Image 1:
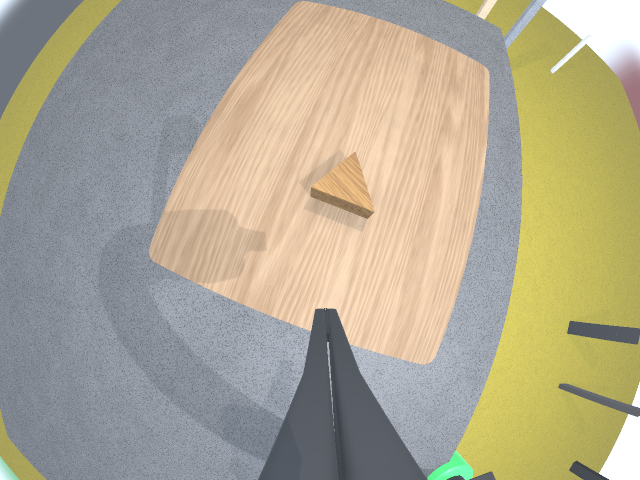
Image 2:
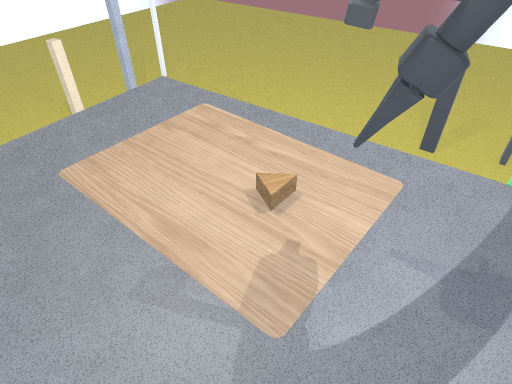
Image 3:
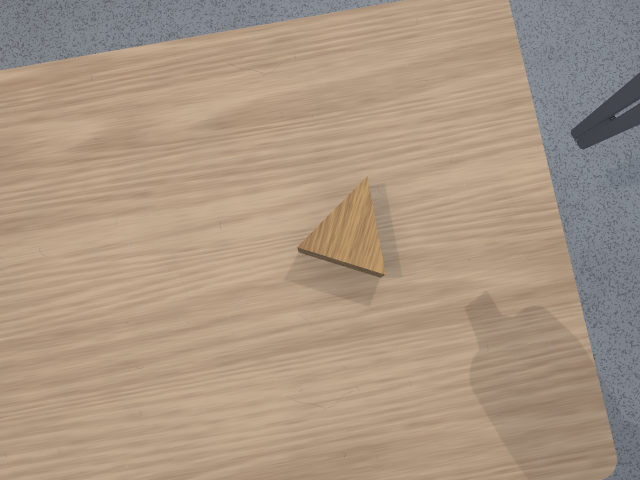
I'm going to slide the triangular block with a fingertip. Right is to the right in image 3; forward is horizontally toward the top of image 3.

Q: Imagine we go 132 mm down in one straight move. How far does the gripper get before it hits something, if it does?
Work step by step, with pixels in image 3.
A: Path of the gripper's tip: (577, 139) to (507, 187)
Height above the table: 161 mm to 28 mm
Nothing is in the way.
Answer: All the way
